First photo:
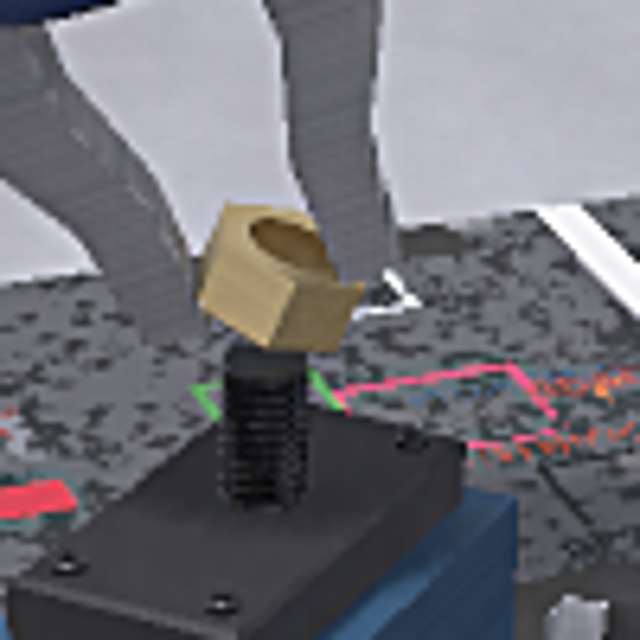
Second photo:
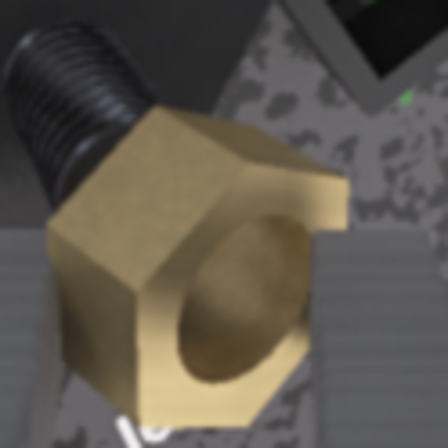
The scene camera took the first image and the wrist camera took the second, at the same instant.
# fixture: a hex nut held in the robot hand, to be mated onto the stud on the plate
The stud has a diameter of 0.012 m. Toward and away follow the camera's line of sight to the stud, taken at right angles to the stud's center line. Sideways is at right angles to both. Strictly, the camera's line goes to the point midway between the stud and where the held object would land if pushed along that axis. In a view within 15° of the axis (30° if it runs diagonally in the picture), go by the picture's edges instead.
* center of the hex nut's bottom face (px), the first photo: [265, 310]
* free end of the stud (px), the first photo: [265, 357]
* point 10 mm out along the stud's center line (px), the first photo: [265, 289]
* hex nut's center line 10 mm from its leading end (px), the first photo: [294, 246]
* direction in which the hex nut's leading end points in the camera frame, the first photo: [-0.45, 0.84, 0.30]
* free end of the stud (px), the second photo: [128, 189]
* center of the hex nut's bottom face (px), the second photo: [155, 234]
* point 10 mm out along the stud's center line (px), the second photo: [167, 259]
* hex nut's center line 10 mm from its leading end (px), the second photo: [246, 298]
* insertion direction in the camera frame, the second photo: [-0.35, -0.33, 0.88]
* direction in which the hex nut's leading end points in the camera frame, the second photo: [-0.67, -0.28, 0.68]
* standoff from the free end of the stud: 6.9 mm
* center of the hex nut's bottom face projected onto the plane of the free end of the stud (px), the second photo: [128, 187]
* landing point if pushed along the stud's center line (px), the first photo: [265, 357]
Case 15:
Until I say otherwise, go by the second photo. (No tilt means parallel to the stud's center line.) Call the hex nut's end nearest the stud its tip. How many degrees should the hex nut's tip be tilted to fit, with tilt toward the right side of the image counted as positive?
19°
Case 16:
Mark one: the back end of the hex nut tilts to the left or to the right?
right
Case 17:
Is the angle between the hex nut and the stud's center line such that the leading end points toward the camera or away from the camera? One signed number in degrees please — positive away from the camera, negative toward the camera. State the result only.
-10
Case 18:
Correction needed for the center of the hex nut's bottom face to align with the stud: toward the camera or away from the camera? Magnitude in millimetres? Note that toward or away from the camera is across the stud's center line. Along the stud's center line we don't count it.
away, 0.2 mm
